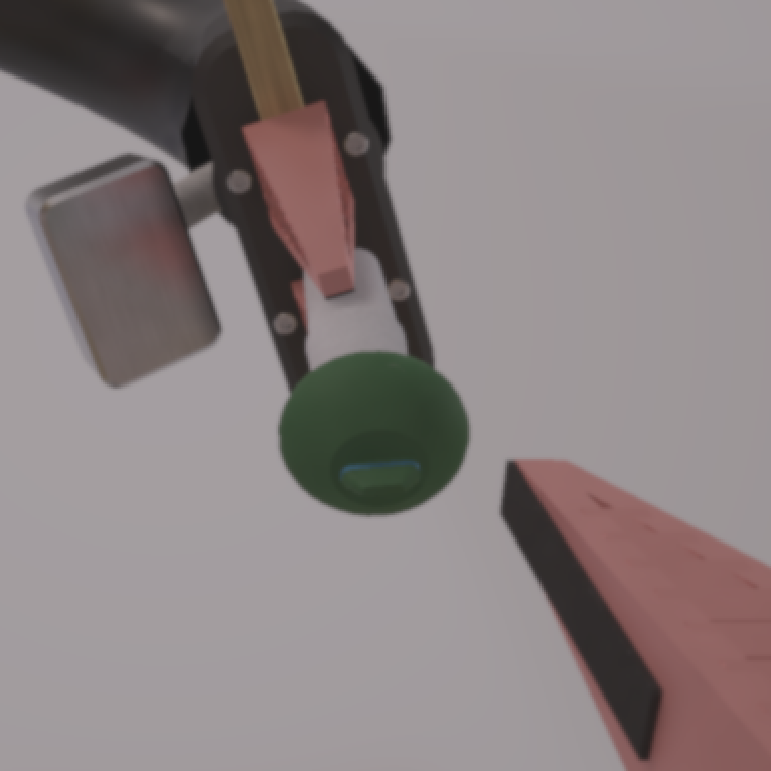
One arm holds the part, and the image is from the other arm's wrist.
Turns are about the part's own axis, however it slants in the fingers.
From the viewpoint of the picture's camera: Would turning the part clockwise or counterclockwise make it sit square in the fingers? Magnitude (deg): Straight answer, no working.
10 degrees counterclockwise

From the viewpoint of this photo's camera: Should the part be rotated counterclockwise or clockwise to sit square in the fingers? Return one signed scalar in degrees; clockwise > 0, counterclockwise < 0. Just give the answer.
-10

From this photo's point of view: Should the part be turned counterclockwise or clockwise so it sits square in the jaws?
counterclockwise

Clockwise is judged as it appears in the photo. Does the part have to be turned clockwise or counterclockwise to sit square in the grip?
counterclockwise

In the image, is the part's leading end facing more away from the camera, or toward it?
toward
